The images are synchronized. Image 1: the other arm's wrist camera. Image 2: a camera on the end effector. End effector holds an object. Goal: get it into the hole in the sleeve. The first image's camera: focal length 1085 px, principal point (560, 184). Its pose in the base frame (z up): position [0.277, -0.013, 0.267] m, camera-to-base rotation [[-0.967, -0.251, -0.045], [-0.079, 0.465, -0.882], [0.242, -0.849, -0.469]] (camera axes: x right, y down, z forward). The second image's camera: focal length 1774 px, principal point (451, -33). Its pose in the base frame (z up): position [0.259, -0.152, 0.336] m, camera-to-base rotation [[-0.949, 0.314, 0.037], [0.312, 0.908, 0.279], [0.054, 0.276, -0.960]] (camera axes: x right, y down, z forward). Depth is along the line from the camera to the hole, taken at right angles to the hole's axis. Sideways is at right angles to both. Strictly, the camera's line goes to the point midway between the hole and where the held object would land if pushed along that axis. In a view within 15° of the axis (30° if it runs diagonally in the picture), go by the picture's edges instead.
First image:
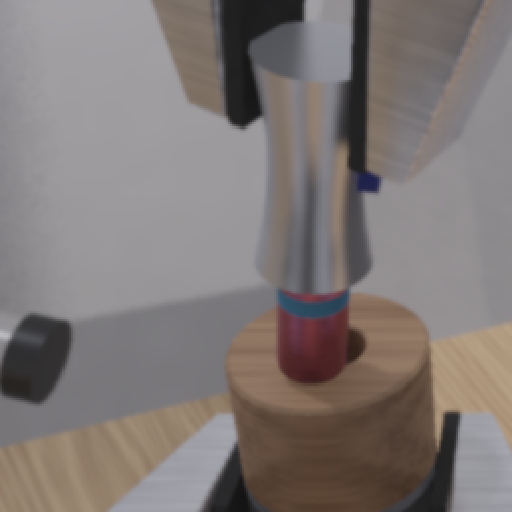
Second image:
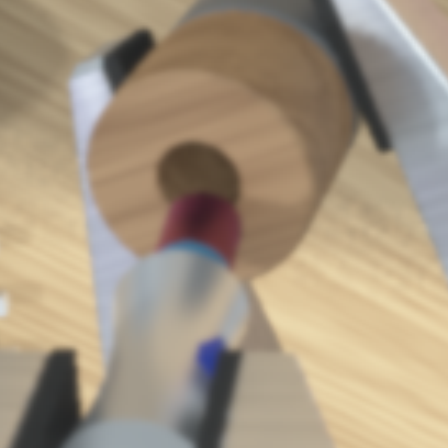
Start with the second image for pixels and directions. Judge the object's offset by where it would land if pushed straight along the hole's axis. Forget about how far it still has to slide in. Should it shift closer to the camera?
Yes
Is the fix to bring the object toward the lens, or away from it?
Toward the lens, 3 mm.
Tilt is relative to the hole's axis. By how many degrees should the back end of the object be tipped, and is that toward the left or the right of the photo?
9.0°, toward the left.
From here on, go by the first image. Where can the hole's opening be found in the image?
(328, 346)
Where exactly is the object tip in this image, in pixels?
(312, 361)
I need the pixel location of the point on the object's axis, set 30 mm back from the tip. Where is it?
(317, 94)
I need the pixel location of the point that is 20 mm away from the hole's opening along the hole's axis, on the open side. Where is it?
(307, 169)
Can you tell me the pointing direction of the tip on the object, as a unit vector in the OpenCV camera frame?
[-0.14, 0.83, 0.54]
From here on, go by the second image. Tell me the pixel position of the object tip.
(204, 223)
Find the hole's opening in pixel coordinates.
(198, 182)
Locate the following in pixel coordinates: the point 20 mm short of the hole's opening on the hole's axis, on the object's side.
(115, 304)
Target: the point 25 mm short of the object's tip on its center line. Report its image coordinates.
(155, 403)
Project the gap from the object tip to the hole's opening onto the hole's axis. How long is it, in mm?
1 mm
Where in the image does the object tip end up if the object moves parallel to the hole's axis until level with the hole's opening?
(206, 220)
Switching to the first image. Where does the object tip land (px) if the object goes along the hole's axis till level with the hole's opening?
(313, 367)
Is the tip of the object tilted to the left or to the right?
The tip is tilted to the left.
